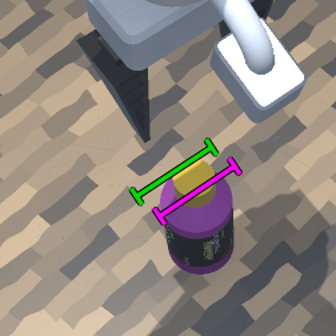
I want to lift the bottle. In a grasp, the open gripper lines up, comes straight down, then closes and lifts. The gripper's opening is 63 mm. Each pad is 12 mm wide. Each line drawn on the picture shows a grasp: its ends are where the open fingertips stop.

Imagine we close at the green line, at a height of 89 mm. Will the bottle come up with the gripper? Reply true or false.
false
